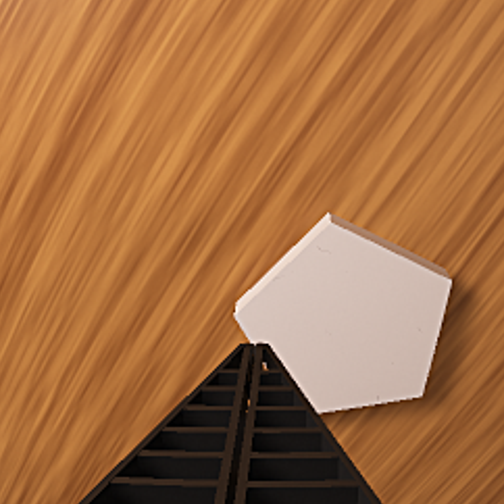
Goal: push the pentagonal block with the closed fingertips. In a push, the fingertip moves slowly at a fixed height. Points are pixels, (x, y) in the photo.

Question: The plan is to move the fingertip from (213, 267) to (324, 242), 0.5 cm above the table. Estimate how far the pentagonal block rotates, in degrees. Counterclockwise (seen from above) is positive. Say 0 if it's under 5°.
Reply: -18
